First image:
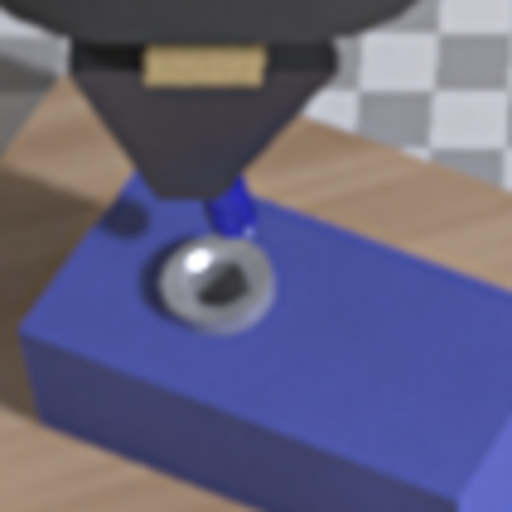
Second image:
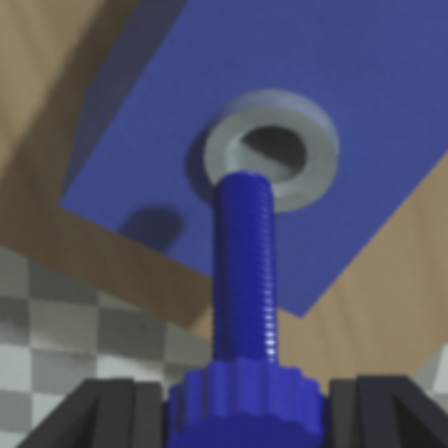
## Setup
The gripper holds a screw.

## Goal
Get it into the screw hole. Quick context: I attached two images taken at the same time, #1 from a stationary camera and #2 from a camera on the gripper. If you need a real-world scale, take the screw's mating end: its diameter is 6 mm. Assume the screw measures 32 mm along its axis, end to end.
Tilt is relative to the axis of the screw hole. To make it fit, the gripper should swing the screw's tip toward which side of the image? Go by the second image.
Right

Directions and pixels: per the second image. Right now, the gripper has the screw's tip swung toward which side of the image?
Left

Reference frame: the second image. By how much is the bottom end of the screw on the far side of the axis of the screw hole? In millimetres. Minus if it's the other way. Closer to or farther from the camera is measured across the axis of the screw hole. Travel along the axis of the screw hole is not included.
-3

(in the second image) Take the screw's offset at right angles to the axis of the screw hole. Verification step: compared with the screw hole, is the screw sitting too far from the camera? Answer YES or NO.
NO

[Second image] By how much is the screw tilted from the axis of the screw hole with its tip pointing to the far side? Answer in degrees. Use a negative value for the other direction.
-4

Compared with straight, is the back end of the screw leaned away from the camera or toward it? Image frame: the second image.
Away from the camera

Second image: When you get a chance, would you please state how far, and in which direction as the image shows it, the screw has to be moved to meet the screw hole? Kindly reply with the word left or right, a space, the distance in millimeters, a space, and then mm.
right 2 mm

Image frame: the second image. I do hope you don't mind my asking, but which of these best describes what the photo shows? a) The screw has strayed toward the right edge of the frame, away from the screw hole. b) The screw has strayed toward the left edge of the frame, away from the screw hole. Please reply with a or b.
b
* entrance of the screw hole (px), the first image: (217, 278)
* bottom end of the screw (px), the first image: (234, 221)
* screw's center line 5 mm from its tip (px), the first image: (227, 199)
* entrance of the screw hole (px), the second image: (270, 161)
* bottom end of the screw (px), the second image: (243, 190)
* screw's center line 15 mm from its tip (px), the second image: (244, 307)
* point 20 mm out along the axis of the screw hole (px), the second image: (257, 296)
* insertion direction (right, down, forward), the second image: [0.09, -0.74, 0.66]
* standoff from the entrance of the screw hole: 9 mm
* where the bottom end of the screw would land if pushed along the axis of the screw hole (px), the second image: (249, 136)
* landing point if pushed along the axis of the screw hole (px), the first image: (241, 263)

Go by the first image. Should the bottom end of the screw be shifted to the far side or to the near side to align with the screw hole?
near side

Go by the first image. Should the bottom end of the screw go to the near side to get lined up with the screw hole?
yes
